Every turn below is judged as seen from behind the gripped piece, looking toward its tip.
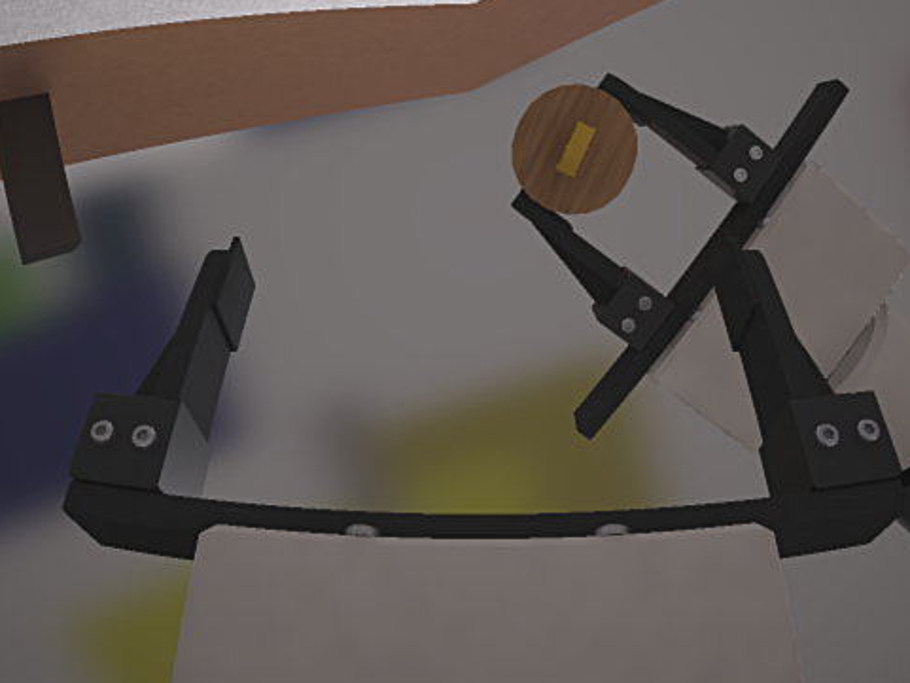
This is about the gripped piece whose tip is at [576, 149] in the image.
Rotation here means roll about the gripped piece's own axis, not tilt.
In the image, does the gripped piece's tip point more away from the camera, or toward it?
toward
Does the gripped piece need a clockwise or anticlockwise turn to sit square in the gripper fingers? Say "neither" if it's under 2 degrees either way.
anticlockwise
